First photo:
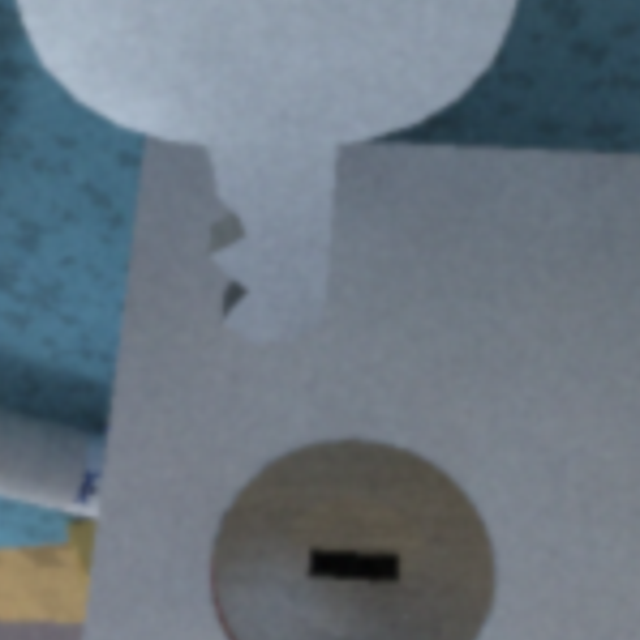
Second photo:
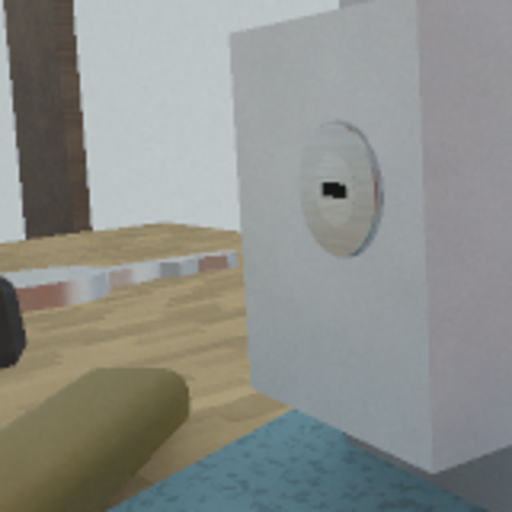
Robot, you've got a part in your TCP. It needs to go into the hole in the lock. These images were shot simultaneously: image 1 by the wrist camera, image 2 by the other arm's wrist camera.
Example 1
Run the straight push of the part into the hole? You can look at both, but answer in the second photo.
Not yet. Roll the part 4 degrees clockwise, as seen from its tail end. Move the part 10 mm toward the top of the picture and 7 mm further from the camera. Then push it straight in.
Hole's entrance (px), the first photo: (353, 565)
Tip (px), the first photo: (269, 330)
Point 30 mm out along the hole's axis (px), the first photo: (379, 427)
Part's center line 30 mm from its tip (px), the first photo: (267, 43)
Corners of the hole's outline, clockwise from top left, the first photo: (309, 548), (399, 553), (399, 583), (307, 577)
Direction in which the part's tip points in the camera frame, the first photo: [0.01, 0.38, 0.93]
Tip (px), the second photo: (234, 258)
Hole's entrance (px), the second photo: (334, 190)
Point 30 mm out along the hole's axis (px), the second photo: (195, 204)
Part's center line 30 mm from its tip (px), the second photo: (59, 284)
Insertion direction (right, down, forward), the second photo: [0.81, -0.11, 0.58]
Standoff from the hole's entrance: 27 mm
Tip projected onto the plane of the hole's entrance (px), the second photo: (361, 239)
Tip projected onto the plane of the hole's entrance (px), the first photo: (270, 473)
